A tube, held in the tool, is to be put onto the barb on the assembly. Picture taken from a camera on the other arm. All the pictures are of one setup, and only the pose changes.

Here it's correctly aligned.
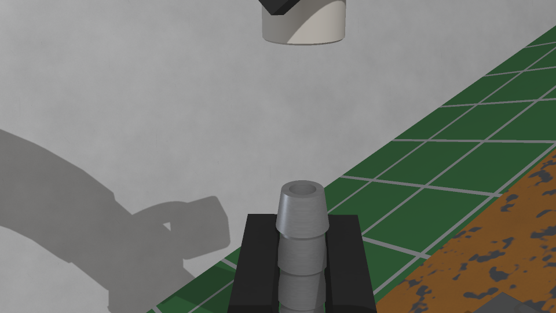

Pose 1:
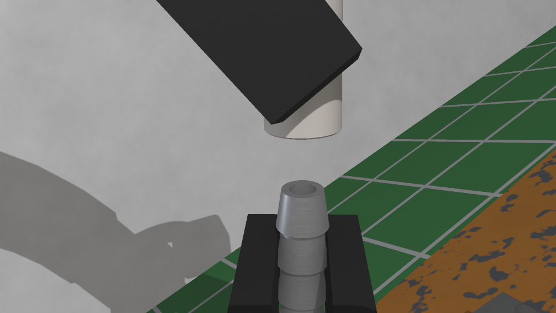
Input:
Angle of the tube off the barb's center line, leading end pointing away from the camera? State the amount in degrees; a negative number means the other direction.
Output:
-3.8
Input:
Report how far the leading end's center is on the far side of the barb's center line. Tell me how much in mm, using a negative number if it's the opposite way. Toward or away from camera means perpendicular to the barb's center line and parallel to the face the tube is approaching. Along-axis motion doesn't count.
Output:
0.0
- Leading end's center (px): x=302, y=129

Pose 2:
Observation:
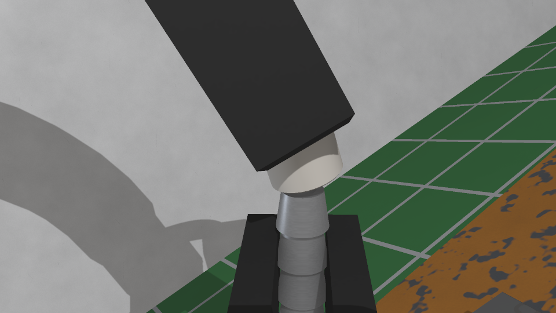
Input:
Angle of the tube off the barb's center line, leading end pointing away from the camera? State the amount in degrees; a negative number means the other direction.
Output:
3.8
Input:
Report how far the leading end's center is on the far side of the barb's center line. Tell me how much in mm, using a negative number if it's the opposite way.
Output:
1.4
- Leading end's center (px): x=307, y=174

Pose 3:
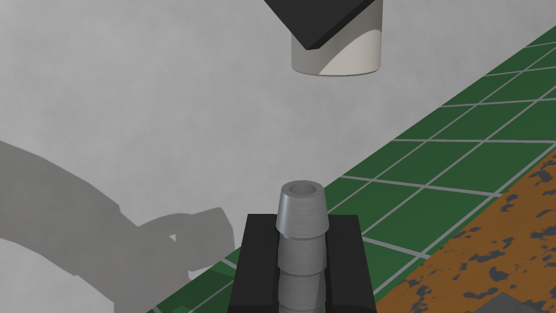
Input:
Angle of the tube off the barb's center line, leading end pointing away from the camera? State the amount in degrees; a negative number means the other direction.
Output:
-2.2
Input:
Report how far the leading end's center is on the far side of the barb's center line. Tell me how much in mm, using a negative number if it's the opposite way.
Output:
-7.1
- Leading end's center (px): x=335, y=68
